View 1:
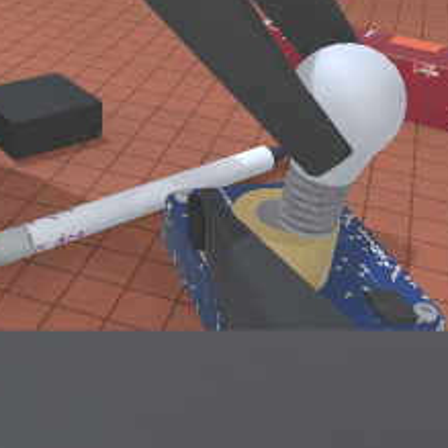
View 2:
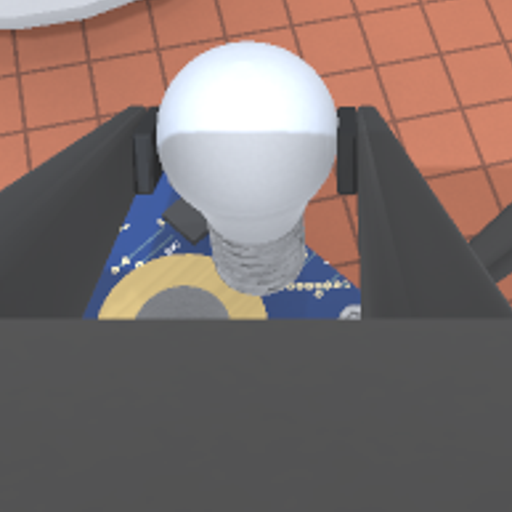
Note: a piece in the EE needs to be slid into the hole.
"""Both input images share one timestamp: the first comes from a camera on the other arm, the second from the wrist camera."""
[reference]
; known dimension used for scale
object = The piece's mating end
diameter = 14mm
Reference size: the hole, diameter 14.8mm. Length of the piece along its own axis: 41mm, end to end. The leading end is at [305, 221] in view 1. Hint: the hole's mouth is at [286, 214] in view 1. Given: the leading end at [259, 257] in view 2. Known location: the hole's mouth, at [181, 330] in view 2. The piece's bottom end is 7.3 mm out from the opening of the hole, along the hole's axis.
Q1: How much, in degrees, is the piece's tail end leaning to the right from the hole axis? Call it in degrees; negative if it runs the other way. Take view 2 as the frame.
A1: -1

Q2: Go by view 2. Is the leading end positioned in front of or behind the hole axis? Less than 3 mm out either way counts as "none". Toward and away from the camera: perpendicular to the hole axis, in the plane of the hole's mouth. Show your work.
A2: View 2: leading end at [259, 257], hole at [181, 330]
View 1: leading end at [305, 221], hole at [286, 214]
Let g be the gap along the axis, d the offset away from view 2's camera, and s the offset to the right in view 2
s ≈ 12.6 mm
In view 2 it looks 8.2 mm out along the axis: 0.43 g + 0.9 d - 0.08 s = 8.2
In view 1 it looks -0.7 mm out along the axis: 0.86 g - 0.09 d - 0.51 s = -0.7
Solving: g = 7.4 mm, d = 6.7 mm
Answer: behind

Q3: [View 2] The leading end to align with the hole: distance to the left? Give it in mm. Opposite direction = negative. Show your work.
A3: Leading end at [259, 257], hole at [181, 330]
Gap along the axis ≈ 7.3 mm
Pushed straight in, it lands at [260, 280]
Its miss has a component of 83.6 px to the right
Scale that way ≈ 6.65 px/mm
Offset = 83.6 / 6.65 = 12.6 mm
Answer: +12.6

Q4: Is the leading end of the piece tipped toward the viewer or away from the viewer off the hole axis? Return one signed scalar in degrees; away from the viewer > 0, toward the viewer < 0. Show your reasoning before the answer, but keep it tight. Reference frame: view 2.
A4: If it were straight, the piece would be seen about 28° from end-on
It's seen about 34° from end-on
Its tail end leans 34 - 28 = 6° away from the viewer, so its leading end points toward the viewer
Answer: -6
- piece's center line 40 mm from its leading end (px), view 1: [360, 52]
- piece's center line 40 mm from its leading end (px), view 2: [242, 75]
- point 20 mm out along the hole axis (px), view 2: [170, 267]
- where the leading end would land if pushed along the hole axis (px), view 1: [299, 248]

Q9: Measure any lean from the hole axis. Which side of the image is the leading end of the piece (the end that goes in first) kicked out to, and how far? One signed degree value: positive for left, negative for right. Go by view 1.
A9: 6°

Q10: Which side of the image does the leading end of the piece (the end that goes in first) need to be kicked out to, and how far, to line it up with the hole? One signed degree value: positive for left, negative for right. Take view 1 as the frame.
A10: -6°
